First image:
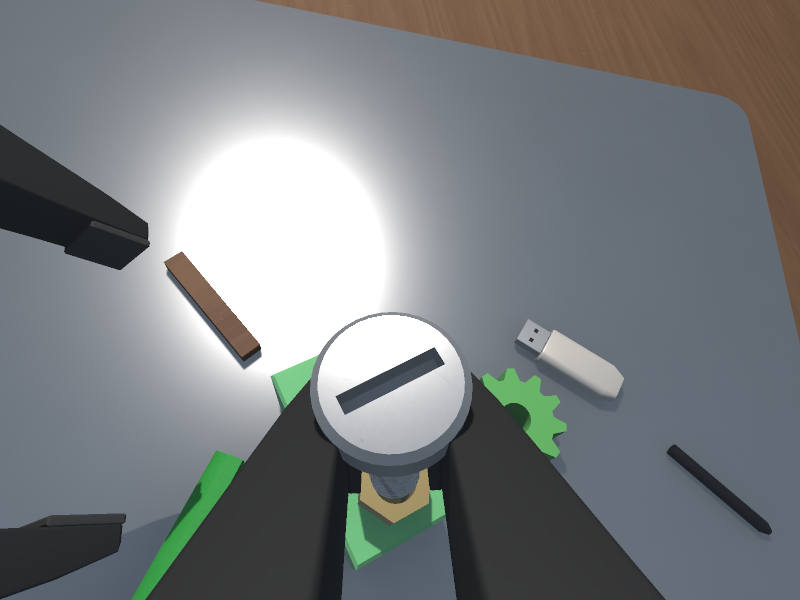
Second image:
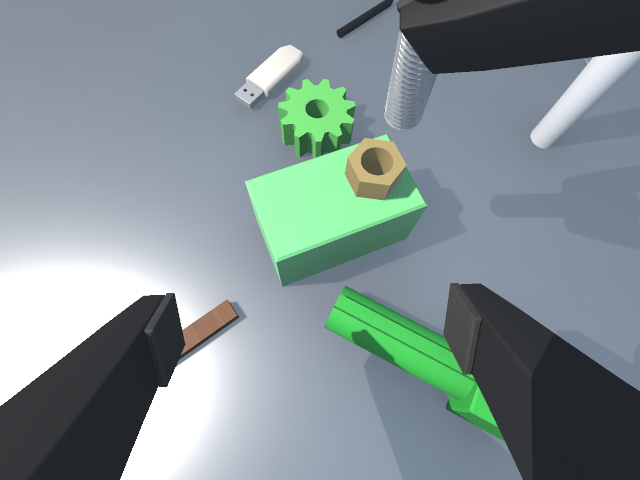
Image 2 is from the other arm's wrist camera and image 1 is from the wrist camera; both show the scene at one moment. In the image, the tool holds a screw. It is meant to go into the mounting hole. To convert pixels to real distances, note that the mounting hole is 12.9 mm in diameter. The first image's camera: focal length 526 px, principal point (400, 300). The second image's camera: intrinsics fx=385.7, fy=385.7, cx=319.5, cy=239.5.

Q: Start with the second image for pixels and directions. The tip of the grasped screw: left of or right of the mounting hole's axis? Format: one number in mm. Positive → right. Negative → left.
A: 3.5
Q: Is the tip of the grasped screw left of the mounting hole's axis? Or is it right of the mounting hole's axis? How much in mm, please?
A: 3.5 mm right
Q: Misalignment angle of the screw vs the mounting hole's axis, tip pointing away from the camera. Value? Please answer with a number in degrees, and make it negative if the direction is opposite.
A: 7.6
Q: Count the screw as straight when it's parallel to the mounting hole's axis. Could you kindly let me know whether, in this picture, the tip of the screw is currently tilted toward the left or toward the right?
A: The tip is tilted toward the right.
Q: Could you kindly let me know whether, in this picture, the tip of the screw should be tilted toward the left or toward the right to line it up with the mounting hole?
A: The tip should be tilted toward the left.
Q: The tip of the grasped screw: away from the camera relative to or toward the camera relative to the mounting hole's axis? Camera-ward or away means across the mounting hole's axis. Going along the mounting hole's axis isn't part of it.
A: toward
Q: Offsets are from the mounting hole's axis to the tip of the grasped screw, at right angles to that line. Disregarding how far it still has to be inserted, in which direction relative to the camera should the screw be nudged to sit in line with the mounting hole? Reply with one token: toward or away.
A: away
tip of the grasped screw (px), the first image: (394, 473)
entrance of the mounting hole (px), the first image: (395, 480)
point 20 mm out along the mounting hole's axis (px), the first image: (404, 470)
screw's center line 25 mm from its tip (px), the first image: (393, 446)
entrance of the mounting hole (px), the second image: (377, 161)
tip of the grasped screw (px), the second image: (402, 114)
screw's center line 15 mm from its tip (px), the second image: (411, 82)
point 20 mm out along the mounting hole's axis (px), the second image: (386, 128)
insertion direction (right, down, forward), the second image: [-0.03, 0.36, 0.93]
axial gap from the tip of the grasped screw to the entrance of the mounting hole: 32.7 mm
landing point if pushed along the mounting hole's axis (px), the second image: (383, 170)
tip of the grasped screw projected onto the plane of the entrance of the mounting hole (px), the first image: (381, 489)
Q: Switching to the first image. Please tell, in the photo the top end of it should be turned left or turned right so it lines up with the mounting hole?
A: right
